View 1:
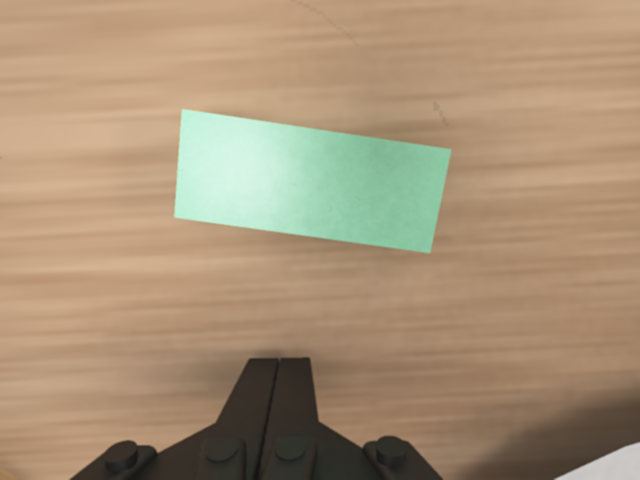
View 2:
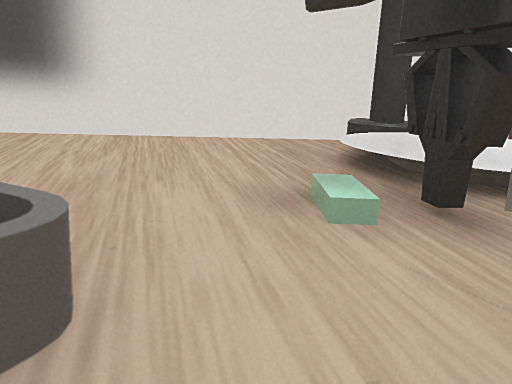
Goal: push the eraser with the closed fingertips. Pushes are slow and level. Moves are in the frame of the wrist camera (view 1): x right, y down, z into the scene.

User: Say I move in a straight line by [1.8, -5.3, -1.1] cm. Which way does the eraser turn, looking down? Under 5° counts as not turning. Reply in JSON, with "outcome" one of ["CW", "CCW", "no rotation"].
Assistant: {"outcome": "CCW"}

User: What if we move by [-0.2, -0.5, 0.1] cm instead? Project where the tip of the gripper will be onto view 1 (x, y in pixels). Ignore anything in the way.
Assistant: [272, 360]
